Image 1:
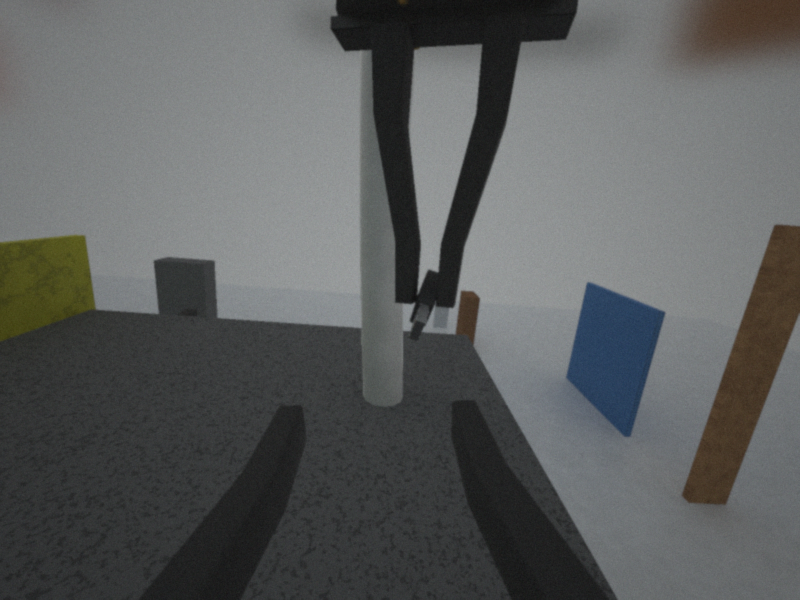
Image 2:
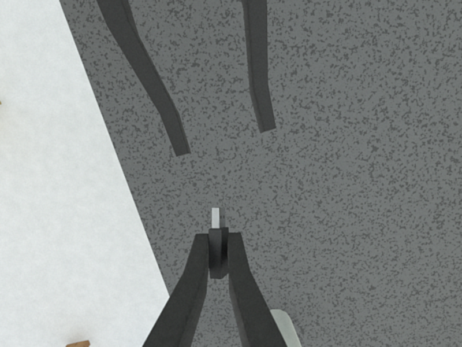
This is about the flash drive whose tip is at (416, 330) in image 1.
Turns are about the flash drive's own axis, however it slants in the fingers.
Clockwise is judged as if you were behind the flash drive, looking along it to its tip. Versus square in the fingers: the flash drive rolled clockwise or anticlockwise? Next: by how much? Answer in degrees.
18° anticlockwise
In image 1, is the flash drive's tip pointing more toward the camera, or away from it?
Toward
